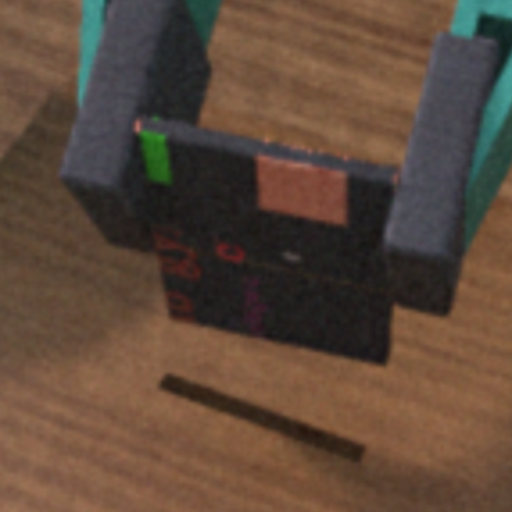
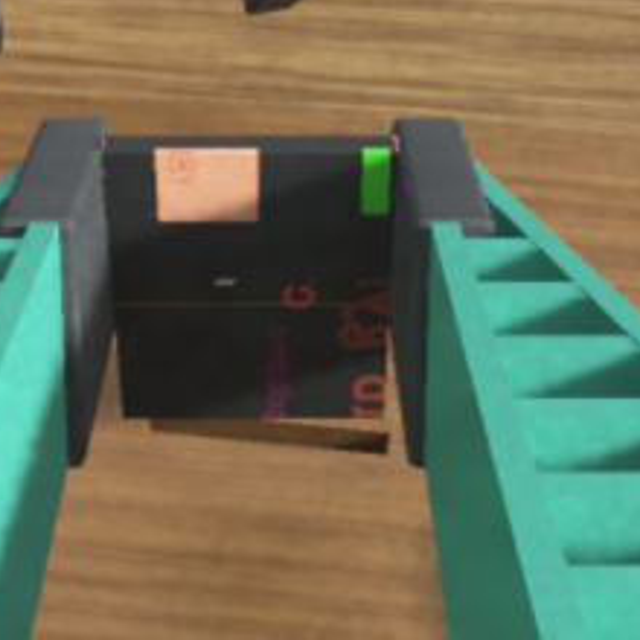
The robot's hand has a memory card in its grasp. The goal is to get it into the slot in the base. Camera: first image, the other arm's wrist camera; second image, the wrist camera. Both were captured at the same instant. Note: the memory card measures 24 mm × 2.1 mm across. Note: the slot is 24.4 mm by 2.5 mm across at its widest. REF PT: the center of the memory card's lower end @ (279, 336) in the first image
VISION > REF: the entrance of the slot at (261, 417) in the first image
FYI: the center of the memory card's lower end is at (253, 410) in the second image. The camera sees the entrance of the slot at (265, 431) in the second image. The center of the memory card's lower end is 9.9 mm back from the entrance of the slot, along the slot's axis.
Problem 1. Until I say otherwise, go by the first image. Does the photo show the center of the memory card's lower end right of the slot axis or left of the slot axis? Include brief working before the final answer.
Leading end at (279, 336), slot at (261, 417)
Gap along the axis ≈ 9.9 mm
Pushed straight in, it lands at (276, 391)
Its miss has a component of 14.3 px right
Scale that way ≈ 8.99 px/mm
Offset = 14.3 / 8.99 = 1.6 mm
=> right
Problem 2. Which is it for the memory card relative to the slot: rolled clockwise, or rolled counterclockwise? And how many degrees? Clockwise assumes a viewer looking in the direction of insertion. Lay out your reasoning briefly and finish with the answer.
Across its leading end, its midline runs from (172, 312) to (388, 360)
Matched to the slot, that would run from (178, 300) to (384, 372)
So it's rolled about 8° counterclockwise
=> counterclockwise, 8 degrees
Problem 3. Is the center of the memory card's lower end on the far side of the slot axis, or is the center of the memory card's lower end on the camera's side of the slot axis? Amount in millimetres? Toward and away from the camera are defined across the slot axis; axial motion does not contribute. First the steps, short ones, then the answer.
The first image: leading end at (279, 336), slot at (261, 417)
The second image: leading end at (253, 410), slot at (265, 431)
Let g be the gap along the axis, d the offset away from the first image's camera, and s the offset to the right in the first image
s ≈ 1.6 mm
In the first image it looks 8.8 mm out along the axis: 0.58 g + 0.81 d - 0.01 s = 8.8
In the second image it looks 1.9 mm out along the axis: 0.52 g - 0.84 d - 0.14 s = 1.9
Solving: g = 10.0 mm, d = 3.7 mm
=> far side, 3.7 mm
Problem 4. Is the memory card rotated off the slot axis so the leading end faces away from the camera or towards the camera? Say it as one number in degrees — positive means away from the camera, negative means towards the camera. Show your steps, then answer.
If it were straight, the memory card would be seen about 39° from end-on
It's seen about 31° from end-on
Its upper end leans 39 - 31 = 8° towards the camera, so its leading end points away from the camera
=> 8
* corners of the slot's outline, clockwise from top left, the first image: (166, 372), (367, 446), (359, 463), (156, 388)
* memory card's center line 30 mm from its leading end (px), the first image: (267, 163)
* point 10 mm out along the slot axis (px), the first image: (263, 362)
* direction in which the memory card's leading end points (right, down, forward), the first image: [0.01, 0.49, 0.87]
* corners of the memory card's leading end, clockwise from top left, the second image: (124, 401), (382, 401), (384, 420), (122, 420)
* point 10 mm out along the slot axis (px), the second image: (261, 373)
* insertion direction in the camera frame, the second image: [0.03, 0.76, 0.65]
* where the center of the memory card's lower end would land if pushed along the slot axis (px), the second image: (258, 468)
